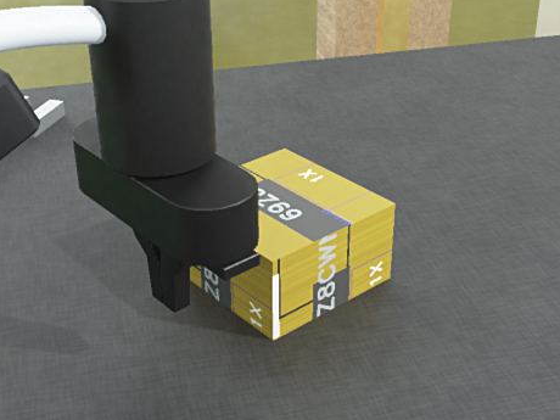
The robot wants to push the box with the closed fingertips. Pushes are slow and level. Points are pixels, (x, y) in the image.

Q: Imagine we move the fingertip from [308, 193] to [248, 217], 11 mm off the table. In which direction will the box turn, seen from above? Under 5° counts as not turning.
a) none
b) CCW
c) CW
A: b
